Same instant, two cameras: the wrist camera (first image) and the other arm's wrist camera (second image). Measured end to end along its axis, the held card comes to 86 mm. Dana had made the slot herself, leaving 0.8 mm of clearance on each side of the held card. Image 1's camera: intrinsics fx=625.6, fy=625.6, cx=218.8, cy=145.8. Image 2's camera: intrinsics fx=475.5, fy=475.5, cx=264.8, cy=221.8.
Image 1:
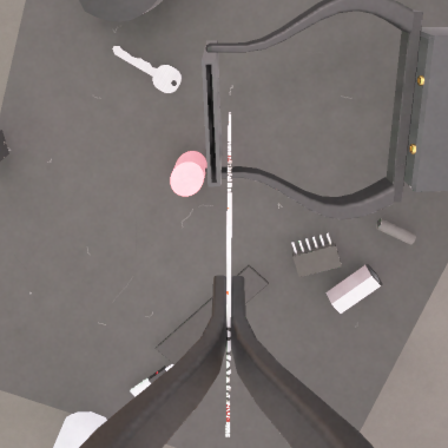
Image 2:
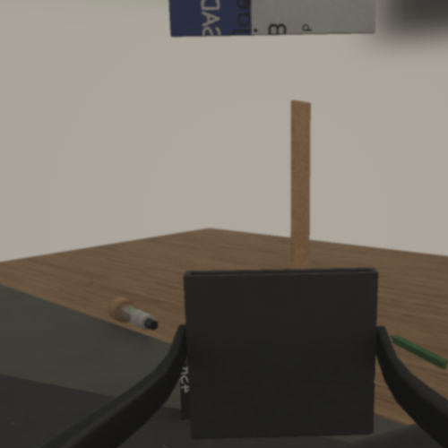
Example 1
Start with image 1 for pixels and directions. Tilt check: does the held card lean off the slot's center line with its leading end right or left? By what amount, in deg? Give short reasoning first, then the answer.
Leading end at (229, 187)
50 mm back along its center line: (229, 257)
If it were straight, that would be at (229, 257)
The difference has a component of 0.0 px left
At about 3.68 px/mm, that's 0.0 / 3.68 = 0.0 mm
Its back end leans asin(0.0 / 50) = 0° that way
Answer: 0°
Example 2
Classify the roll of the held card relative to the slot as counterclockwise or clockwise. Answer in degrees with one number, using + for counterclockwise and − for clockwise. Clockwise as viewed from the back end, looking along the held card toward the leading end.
-2
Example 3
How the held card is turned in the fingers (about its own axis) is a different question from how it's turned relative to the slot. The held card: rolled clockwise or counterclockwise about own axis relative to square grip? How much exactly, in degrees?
0°
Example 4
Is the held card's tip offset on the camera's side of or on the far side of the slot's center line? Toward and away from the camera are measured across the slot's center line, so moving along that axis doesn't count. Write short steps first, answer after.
Image 1: leading end at (229, 187), slot at (211, 125)
Image 2: leading end at (272, 35), slot at (280, 271)
Let g be the gap along the axis, d the offset away from image 1's camera, and s the offset to the right in image 1
s ≈ 8.3 mm
In image 1 it looks 20.6 mm out along the axis: 0.29 g + 0.96 d - 0.05 s = 20.6
In image 2 it looks 62.3 mm out along the axis: 0.96 g + 0.01 d - 0.29 s = 62.3
Solving: g = 67.4 mm, d = 1.5 mm
Answer: far side
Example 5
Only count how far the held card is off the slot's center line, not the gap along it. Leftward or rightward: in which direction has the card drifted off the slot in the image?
Rightward
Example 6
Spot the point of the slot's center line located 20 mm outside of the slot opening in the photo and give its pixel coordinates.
(210, 139)
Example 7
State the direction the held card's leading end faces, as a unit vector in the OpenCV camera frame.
[0.02, -0.32, 0.95]
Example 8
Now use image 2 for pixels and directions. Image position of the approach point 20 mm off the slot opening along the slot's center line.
(280, 207)
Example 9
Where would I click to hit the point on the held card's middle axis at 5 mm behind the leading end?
(272, 14)
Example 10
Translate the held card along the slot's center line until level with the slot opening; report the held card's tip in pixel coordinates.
(274, 280)
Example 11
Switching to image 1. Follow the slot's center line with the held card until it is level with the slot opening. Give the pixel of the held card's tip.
(229, 129)
